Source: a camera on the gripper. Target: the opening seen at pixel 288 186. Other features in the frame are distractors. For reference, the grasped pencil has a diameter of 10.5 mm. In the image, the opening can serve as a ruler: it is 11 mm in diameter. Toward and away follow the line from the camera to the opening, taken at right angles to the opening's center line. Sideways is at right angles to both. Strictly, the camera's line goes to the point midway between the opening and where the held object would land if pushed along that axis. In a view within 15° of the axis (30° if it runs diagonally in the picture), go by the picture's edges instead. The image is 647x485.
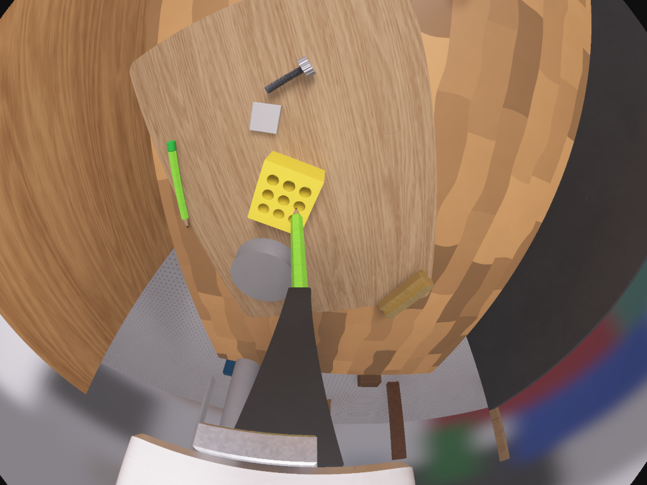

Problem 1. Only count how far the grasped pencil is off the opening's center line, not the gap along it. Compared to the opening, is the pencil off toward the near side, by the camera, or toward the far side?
Toward the far side, 15.0 mm.
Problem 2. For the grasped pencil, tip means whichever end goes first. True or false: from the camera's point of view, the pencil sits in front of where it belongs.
False
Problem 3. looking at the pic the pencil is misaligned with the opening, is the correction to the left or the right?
to the left
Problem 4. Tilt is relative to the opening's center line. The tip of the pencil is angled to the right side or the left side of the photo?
It is angled to the left side.
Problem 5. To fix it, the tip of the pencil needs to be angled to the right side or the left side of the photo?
It needs to be angled to the right side.
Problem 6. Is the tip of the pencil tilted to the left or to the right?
The tip is tilted to the left.
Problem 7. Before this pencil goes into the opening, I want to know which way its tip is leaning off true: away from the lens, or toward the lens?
Toward the lens
